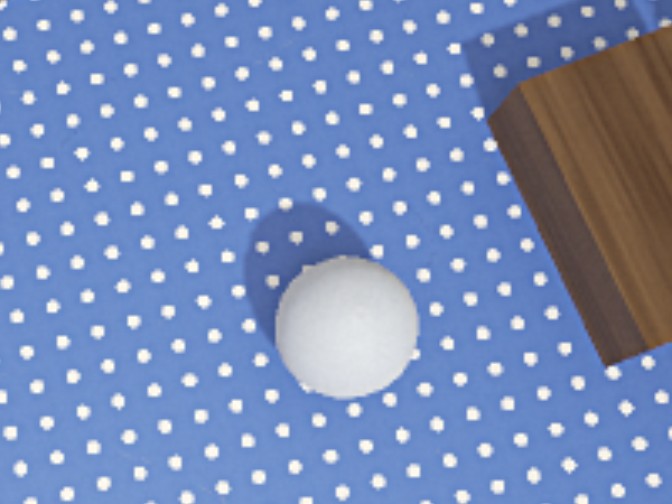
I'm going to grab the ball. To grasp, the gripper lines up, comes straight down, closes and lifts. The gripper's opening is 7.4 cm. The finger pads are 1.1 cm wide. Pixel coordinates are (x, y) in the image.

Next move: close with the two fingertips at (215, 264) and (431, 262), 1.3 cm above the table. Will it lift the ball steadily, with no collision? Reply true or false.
false
